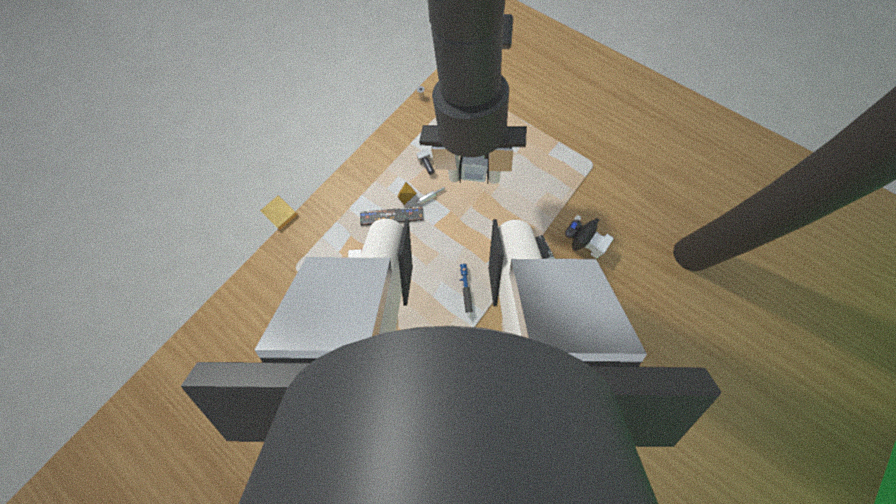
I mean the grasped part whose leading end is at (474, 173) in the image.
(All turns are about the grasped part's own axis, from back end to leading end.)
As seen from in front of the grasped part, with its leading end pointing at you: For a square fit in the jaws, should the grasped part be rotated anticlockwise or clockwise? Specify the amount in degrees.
6 deg anticlockwise
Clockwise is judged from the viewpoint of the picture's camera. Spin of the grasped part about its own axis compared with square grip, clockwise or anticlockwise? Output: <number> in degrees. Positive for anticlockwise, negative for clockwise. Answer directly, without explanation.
-6
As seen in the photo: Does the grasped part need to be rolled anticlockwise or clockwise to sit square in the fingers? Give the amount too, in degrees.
6 deg anticlockwise
